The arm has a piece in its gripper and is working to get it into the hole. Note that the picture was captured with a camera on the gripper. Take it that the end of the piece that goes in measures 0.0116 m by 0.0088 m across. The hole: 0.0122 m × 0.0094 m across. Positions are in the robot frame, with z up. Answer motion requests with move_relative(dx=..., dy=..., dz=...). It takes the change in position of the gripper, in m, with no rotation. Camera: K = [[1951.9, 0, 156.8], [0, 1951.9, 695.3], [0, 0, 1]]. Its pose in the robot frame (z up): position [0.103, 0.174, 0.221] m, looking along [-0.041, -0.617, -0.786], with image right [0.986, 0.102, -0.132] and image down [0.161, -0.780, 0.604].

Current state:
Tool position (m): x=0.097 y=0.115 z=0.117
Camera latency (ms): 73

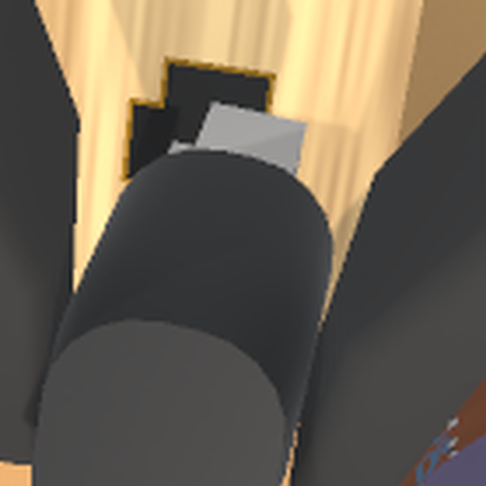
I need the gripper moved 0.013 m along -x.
move_relative(dx=-0.013, dy=0.000, dz=0.000)
